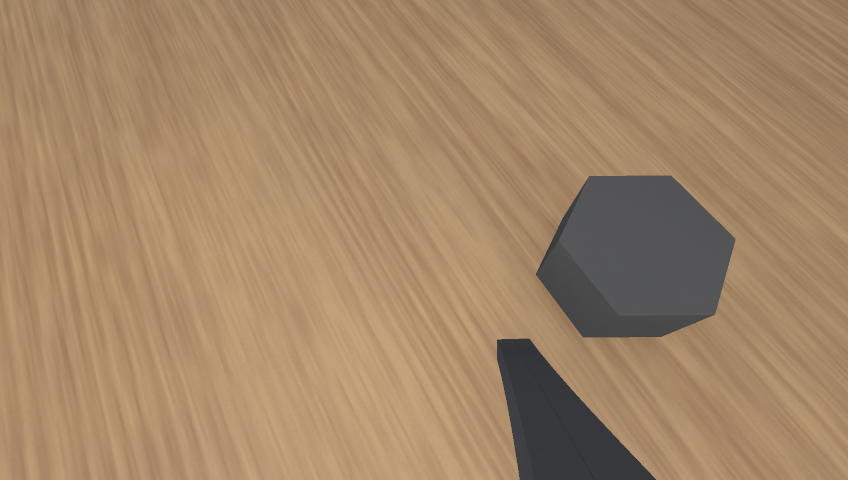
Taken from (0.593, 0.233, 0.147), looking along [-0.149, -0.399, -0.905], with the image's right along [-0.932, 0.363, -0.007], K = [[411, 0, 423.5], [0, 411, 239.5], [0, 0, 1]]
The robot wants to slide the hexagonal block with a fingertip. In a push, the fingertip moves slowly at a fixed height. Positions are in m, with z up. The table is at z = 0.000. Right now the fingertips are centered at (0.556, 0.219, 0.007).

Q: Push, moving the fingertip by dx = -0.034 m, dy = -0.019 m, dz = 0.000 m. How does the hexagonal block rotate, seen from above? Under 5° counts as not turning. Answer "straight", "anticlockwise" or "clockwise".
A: clockwise

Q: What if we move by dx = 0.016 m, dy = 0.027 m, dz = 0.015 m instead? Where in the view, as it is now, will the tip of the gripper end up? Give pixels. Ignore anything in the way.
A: (514, 453)

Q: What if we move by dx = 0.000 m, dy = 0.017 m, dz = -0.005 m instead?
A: (533, 400)
